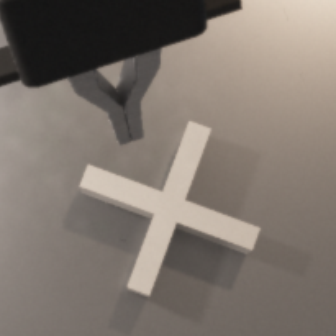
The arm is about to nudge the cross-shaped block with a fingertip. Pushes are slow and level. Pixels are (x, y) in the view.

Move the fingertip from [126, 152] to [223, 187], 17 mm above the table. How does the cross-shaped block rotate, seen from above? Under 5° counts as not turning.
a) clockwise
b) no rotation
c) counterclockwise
a
